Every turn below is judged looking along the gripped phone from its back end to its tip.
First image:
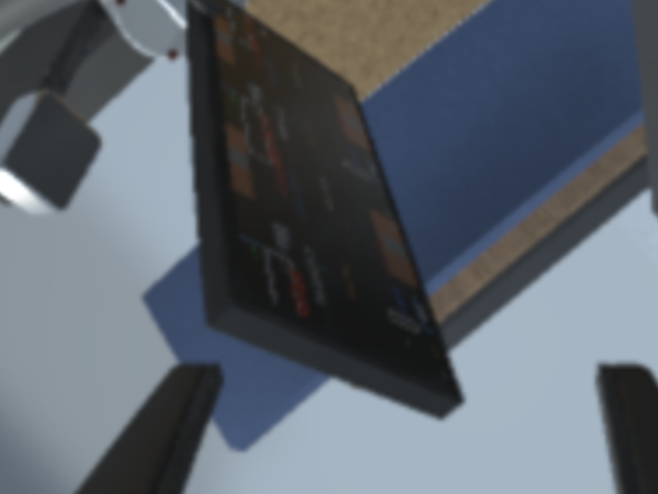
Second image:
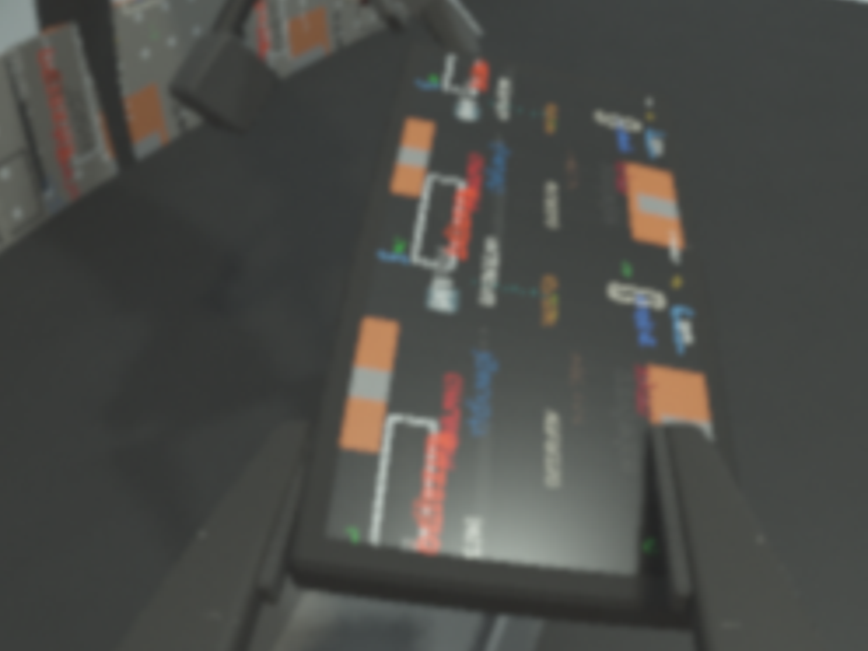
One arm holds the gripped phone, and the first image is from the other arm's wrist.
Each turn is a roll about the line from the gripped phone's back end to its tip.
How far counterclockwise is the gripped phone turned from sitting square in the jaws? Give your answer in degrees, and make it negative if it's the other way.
-15

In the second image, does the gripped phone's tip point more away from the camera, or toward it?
away
